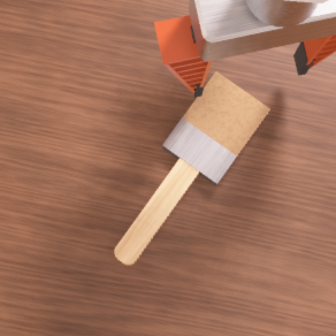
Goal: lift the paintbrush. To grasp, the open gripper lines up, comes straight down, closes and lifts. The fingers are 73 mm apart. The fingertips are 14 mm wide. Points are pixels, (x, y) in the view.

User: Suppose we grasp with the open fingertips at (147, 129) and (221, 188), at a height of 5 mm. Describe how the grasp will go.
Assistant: It's held firmly, and lifts cleanly.
